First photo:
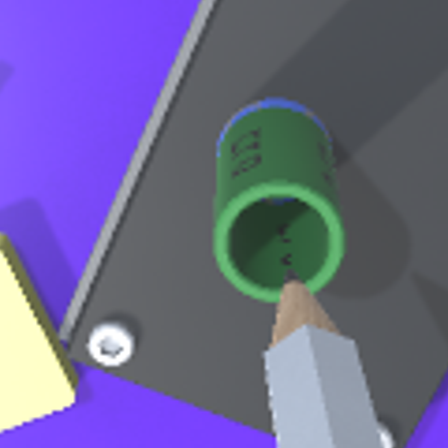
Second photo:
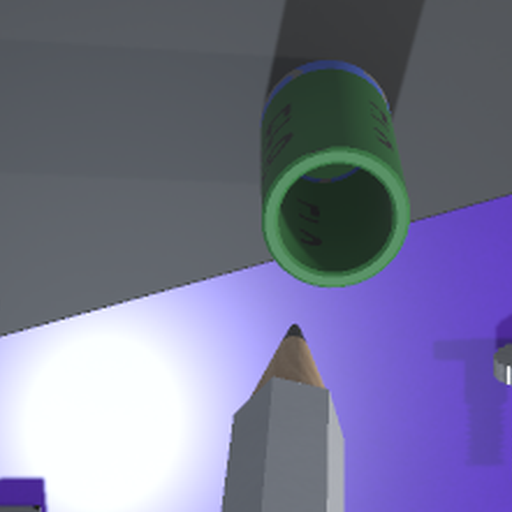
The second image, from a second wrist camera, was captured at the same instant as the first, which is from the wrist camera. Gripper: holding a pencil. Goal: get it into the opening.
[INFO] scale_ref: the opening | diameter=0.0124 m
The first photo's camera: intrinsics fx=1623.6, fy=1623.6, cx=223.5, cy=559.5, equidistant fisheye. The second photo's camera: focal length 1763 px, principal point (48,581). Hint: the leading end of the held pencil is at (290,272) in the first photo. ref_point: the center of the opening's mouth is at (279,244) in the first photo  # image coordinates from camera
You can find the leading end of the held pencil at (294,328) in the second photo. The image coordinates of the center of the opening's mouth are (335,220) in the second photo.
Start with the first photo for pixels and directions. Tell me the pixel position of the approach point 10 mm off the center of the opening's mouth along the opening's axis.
(281,277)
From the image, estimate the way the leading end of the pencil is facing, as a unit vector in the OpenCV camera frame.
[-0.05, -0.55, 0.84]
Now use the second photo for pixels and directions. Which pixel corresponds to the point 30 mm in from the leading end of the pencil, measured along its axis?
(286,457)
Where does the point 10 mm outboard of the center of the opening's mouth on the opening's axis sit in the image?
(339,254)
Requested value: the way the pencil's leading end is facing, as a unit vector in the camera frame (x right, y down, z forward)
[0.14, -0.49, 0.86]
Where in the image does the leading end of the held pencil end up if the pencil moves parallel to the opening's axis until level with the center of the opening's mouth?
(290,248)
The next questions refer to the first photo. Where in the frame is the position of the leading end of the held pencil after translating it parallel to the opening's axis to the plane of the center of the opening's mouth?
(285,200)
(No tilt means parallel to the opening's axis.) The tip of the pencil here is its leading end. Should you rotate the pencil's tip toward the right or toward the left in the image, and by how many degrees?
Toward the right, 3°
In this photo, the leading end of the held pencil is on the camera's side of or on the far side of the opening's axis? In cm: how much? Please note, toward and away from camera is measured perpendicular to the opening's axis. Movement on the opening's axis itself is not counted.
camera's side, 0.56 cm
